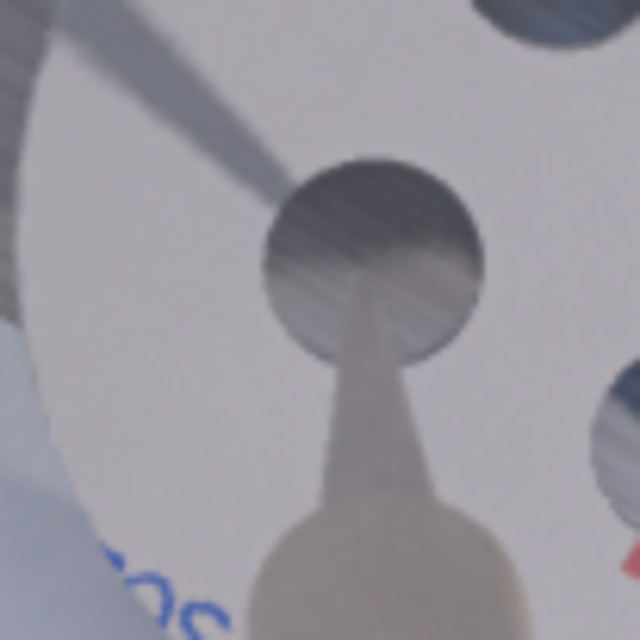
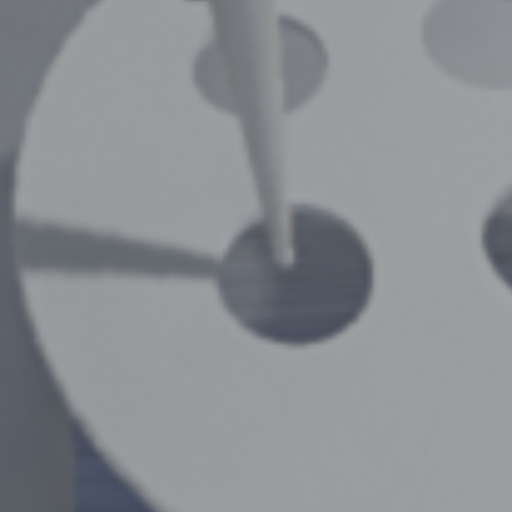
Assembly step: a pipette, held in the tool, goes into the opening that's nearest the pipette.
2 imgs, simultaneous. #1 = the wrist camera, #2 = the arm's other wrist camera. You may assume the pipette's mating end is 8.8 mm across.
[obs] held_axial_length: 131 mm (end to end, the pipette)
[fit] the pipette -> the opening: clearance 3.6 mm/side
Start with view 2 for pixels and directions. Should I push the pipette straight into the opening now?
Yes. It's lined up and straight, so guide it straight in.
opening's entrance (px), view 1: [373, 266]
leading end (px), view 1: [361, 278]
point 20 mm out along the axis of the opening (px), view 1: [384, 368]
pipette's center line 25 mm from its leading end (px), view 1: [371, 412]
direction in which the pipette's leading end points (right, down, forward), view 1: [0.01, -0.13, 0.99]
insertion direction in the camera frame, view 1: [0.00, -0.13, 0.99]
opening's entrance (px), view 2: [293, 270]
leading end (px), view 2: [283, 259]
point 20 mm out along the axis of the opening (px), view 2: [272, 127]
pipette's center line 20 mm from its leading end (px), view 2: [261, 115]
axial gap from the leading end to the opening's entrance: 0.25 cm
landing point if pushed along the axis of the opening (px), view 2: [286, 276]
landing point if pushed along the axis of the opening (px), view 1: [360, 266]
